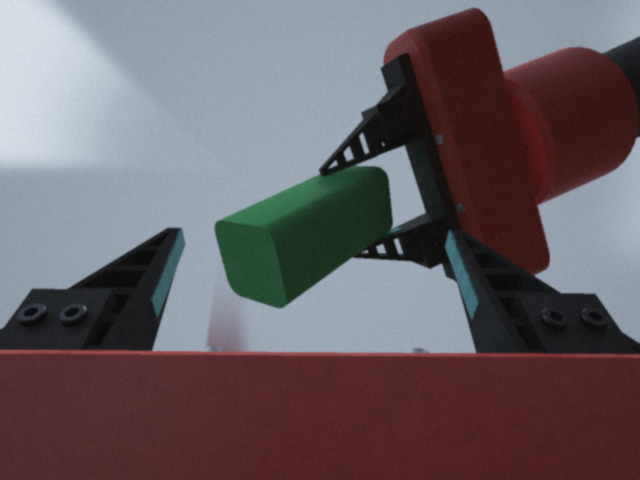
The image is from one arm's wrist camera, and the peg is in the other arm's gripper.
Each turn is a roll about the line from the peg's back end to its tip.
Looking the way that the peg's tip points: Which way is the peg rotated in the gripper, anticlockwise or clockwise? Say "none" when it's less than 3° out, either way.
Anticlockwise
